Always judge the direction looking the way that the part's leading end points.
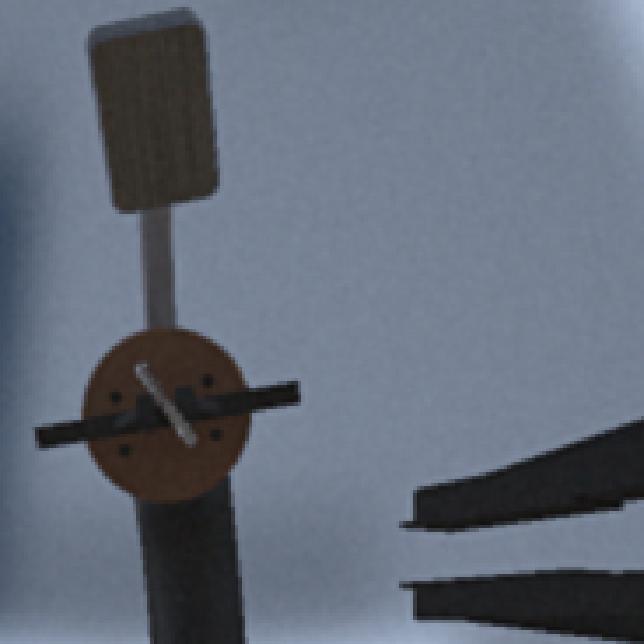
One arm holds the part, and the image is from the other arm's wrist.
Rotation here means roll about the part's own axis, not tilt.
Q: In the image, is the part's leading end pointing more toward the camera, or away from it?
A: toward
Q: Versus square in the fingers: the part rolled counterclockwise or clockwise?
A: clockwise
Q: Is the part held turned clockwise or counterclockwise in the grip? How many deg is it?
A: 27° clockwise
